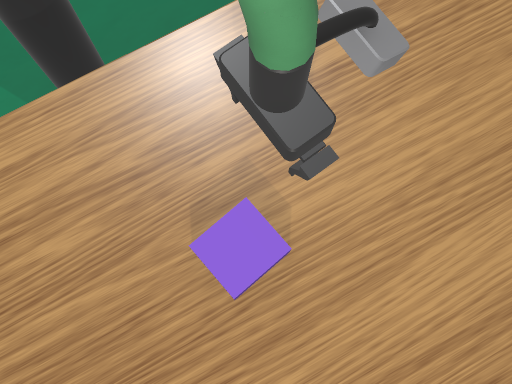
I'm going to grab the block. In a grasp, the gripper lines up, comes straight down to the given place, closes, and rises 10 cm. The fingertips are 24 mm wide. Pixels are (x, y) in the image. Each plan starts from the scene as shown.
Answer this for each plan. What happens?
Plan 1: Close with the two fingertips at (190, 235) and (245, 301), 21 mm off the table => It's held firmly, and lifts cleanly.
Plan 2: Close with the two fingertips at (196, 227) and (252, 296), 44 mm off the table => The fingers miss it, and close on air.
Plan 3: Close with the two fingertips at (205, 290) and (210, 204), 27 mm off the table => It slips out as the fingers close.
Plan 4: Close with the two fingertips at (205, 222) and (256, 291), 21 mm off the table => It's held firmly, and lifts cleanly.
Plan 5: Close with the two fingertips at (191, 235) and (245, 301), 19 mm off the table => It's held firmly, and lifts cleanly.
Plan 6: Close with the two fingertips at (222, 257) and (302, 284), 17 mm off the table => A finger hits the block on the way in.
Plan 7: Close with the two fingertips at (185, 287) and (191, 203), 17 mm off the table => It slips out as the fingers close.
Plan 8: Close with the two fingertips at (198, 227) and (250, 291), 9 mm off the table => It's held firmly, and lifts cleanly.
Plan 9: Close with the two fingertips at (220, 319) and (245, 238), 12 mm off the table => A finger hits the block on the way in.
